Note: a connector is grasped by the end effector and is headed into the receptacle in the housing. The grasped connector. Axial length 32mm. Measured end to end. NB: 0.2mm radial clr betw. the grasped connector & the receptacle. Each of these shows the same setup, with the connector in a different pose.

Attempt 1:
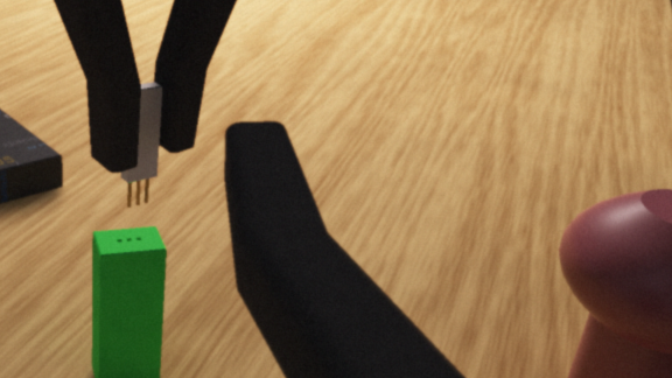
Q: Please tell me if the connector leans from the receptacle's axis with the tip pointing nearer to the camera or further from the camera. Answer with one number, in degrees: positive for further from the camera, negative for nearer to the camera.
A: -2

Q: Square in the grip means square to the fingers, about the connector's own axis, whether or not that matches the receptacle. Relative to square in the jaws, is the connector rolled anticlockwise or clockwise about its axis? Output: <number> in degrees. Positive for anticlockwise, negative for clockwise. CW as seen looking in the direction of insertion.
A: -4

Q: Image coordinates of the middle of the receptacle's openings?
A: (129, 239)

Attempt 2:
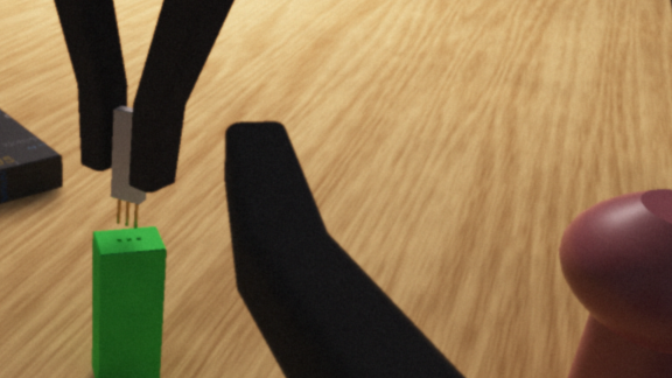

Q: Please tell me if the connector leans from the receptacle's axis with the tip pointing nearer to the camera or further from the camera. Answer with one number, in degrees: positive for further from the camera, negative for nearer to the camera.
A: -5

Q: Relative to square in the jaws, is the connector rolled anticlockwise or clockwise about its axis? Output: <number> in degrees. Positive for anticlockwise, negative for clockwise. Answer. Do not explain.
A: 15

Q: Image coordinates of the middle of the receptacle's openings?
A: (129, 239)

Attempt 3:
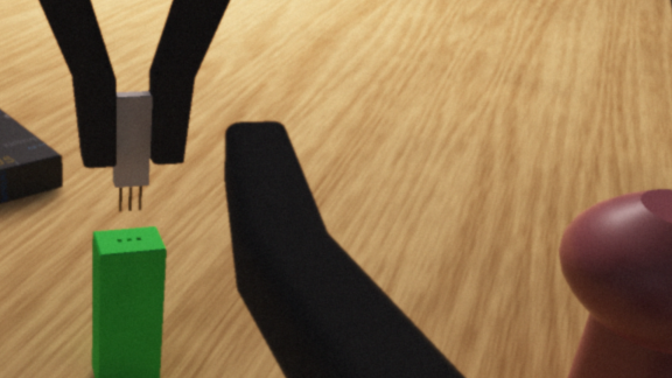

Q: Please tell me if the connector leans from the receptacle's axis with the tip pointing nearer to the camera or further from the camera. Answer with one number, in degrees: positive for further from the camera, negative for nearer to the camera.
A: 0

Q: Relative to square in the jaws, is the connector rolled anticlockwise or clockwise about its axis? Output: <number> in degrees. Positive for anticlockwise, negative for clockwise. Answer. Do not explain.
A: 2

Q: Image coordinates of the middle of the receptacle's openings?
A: (129, 239)
